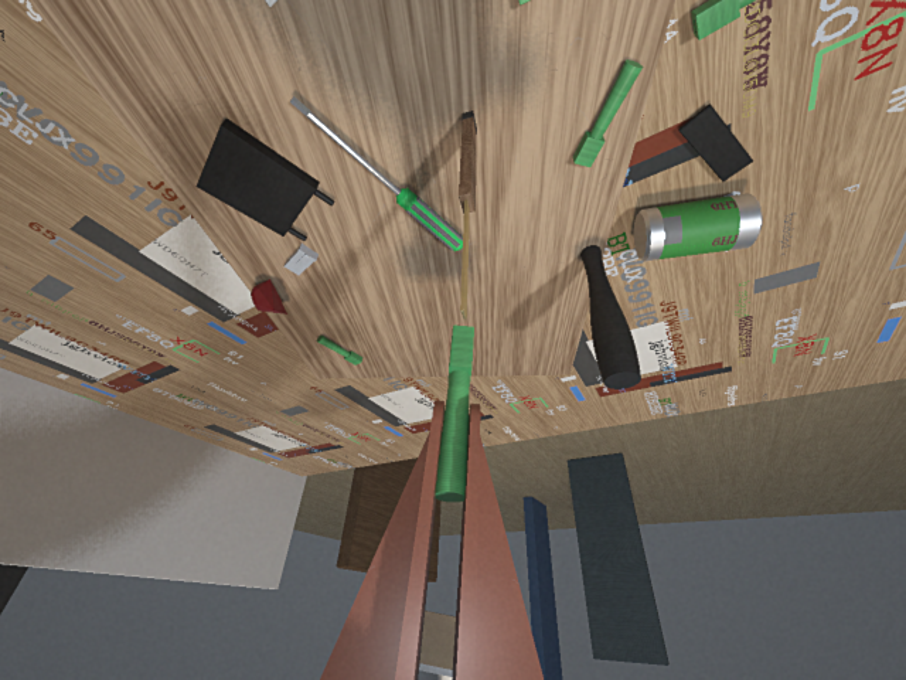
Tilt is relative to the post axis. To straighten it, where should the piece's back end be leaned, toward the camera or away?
It should be leaned away from the camera.
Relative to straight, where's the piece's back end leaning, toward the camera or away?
It's leaning toward the camera.
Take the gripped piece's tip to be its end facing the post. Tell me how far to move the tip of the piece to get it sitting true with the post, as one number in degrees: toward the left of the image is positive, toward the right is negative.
2°
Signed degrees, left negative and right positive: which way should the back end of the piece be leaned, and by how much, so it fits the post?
+2°
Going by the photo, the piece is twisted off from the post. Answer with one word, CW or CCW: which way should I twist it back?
CCW
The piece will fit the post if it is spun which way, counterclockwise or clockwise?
counterclockwise
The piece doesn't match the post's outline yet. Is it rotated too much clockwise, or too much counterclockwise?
It's rotated too much clockwise.
